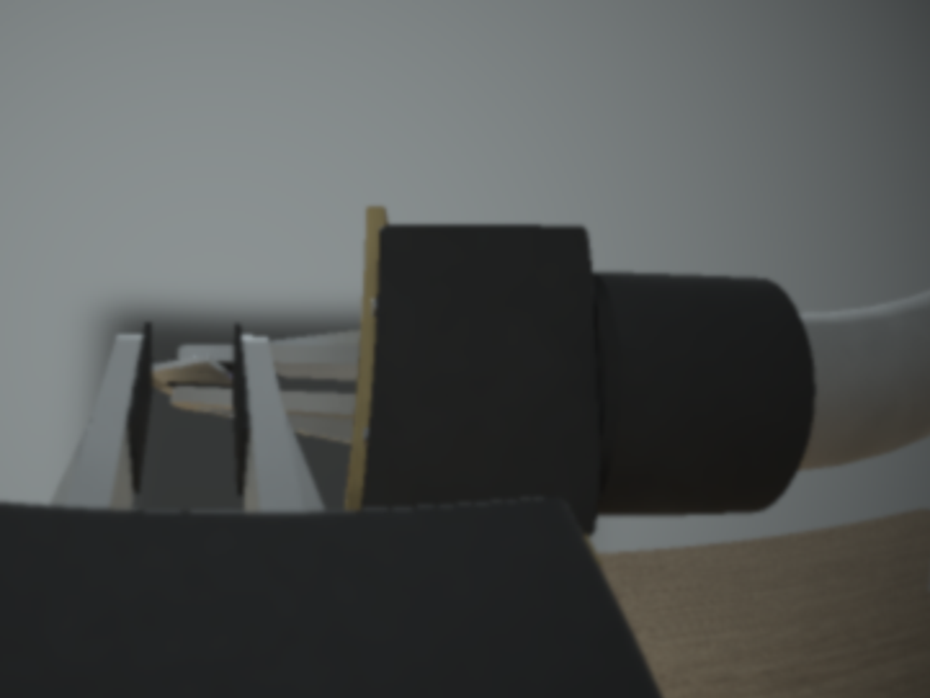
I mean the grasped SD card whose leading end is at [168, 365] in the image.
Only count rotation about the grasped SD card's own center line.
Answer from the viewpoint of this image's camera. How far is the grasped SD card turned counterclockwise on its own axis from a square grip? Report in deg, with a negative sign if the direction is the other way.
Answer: 12.9
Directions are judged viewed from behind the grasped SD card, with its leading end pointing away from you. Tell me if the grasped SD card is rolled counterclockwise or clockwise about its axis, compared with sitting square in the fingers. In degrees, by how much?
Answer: clockwise, 12.9°
